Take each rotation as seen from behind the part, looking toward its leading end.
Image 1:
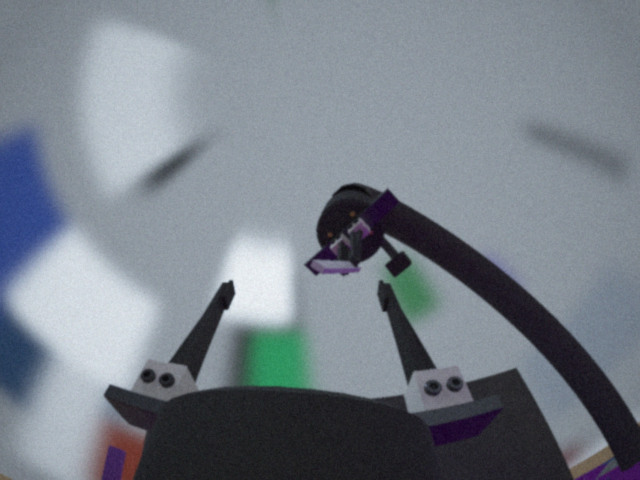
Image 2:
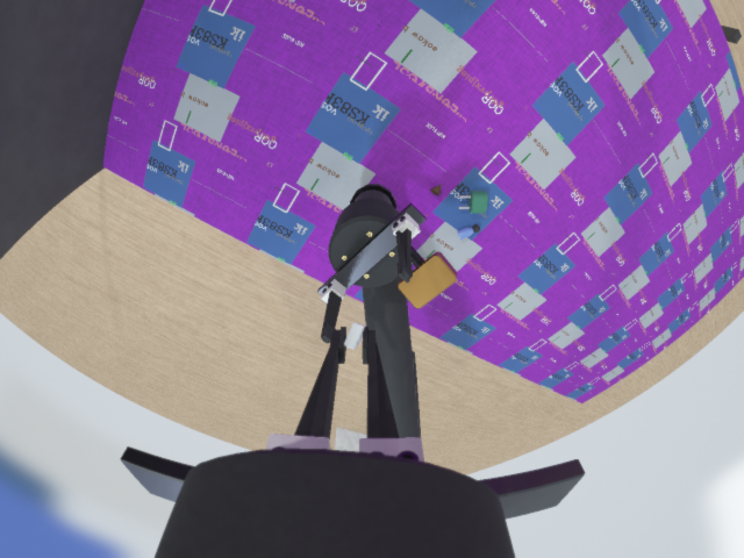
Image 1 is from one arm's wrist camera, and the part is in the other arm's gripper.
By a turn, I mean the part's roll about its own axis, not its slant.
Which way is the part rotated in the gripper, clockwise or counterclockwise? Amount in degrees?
Clockwise, 22°
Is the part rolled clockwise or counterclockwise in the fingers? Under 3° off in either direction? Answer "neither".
Clockwise
